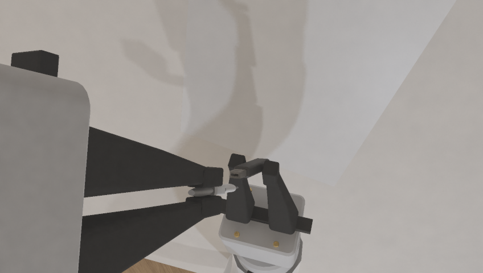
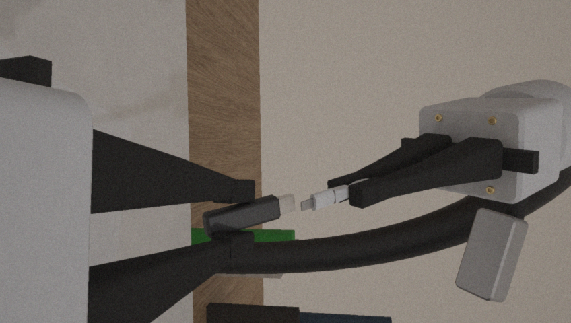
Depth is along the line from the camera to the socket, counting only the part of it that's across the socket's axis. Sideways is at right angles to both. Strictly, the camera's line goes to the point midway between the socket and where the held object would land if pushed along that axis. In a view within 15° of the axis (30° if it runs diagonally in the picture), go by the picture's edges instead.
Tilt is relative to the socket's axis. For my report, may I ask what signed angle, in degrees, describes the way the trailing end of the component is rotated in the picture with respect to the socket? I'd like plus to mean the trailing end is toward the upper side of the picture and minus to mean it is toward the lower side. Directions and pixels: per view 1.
+8°

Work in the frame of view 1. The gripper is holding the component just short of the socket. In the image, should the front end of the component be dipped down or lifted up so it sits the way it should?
up

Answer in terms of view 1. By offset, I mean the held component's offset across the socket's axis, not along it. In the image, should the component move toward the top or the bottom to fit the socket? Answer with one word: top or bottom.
top

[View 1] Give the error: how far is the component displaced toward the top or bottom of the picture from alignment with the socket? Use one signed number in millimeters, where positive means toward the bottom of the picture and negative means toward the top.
+7 mm

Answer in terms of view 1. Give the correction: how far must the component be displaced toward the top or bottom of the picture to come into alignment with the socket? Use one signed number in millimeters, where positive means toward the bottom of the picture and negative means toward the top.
-7 mm

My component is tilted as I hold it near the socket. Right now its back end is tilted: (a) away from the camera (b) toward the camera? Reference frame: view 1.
b
